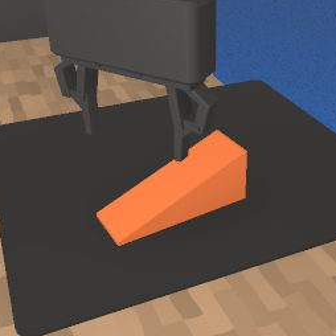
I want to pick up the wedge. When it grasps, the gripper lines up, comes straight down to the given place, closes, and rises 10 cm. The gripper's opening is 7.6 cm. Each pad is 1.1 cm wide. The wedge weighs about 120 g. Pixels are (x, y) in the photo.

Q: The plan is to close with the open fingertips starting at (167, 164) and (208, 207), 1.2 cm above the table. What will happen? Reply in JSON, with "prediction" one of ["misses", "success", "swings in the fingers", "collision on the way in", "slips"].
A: {"prediction": "success"}
